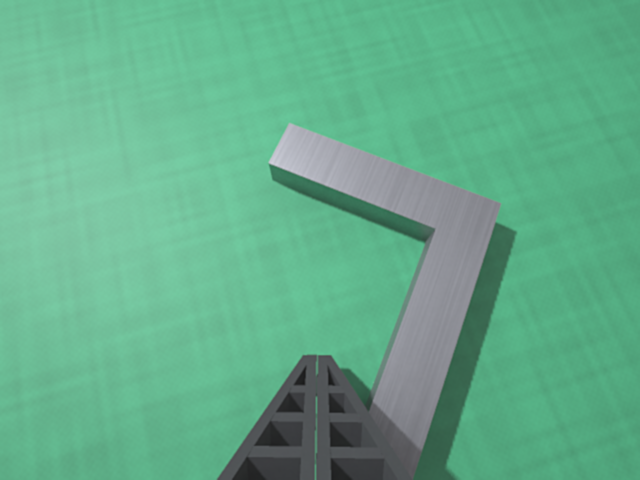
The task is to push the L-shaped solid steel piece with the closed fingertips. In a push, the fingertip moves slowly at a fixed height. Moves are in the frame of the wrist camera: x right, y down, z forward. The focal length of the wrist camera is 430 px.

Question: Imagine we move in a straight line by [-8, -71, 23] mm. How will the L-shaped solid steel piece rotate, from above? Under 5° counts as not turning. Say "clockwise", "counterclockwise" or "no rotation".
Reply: clockwise

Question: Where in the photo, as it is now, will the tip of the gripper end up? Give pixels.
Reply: [294, 141]

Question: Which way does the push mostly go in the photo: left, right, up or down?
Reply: up

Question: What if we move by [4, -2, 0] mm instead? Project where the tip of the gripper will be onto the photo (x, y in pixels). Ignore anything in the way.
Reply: [332, 358]

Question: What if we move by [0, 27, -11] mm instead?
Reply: [316, 476]

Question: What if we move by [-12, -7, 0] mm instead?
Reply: [277, 342]
